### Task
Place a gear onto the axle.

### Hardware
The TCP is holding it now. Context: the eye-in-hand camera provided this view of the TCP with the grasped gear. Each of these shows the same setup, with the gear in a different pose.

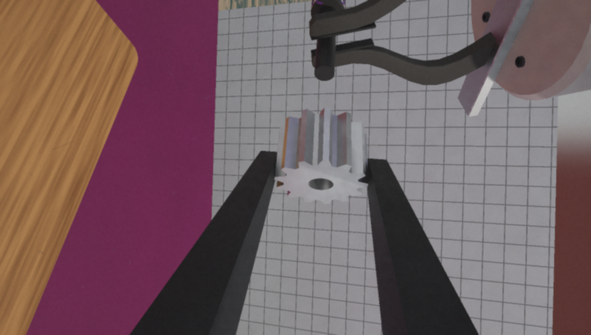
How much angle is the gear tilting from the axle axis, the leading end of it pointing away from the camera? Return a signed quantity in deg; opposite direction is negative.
-2
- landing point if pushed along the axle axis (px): (325, 76)

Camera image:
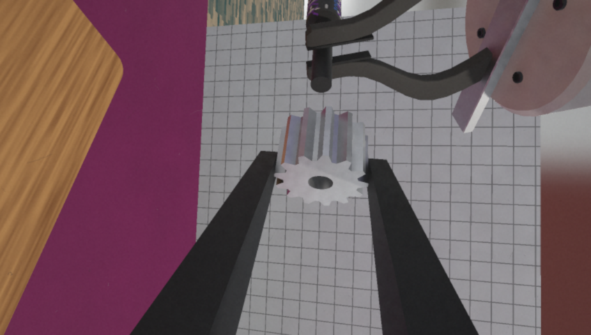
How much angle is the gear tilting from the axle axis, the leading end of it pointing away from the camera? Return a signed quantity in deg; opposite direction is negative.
-1
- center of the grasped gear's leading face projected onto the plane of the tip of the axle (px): (325, 95)

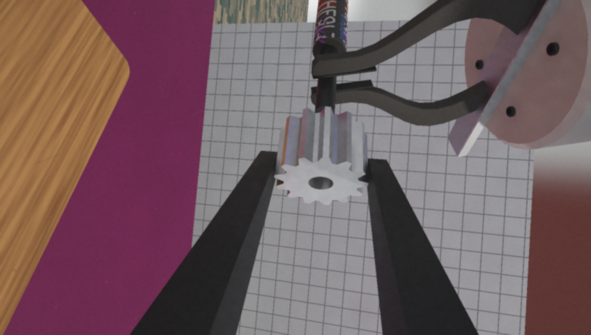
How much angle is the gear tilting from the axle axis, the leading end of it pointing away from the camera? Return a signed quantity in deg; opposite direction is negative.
-2
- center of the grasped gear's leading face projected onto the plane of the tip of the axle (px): (325, 101)

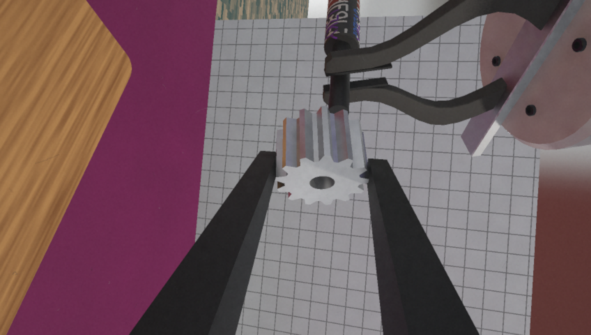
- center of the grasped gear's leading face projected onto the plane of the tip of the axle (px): (321, 108)

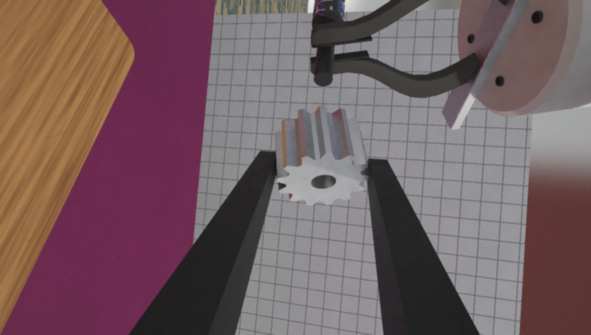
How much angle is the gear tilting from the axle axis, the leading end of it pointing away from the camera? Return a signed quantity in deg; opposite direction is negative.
2
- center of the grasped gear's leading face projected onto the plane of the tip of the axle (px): (323, 69)

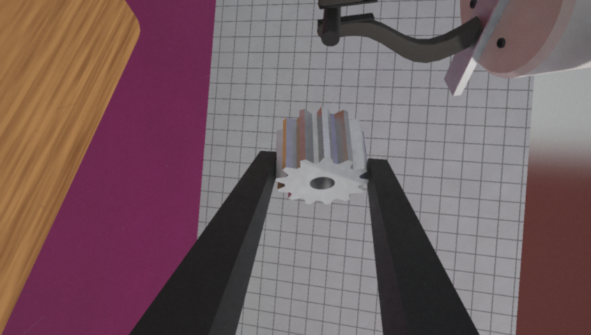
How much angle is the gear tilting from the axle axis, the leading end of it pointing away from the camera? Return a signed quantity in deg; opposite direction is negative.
0
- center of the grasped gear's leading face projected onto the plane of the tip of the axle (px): (327, 36)

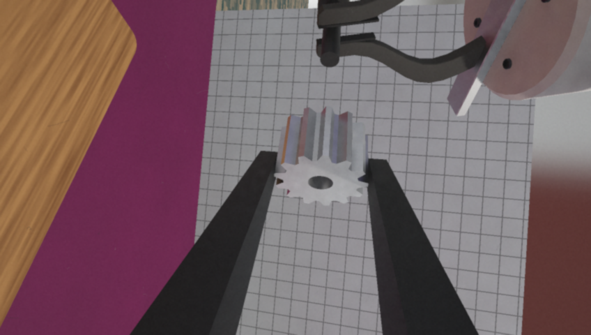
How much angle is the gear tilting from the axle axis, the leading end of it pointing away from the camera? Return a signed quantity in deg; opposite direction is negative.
0
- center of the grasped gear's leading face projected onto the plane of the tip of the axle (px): (329, 59)

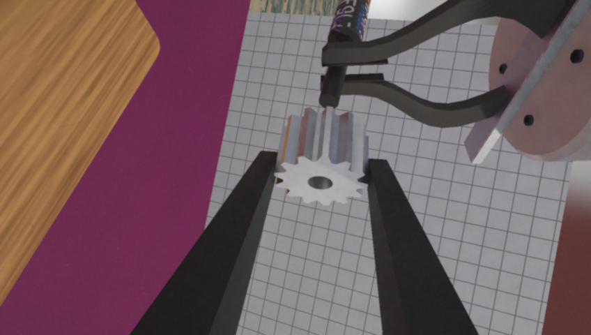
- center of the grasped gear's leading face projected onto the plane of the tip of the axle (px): (334, 96)
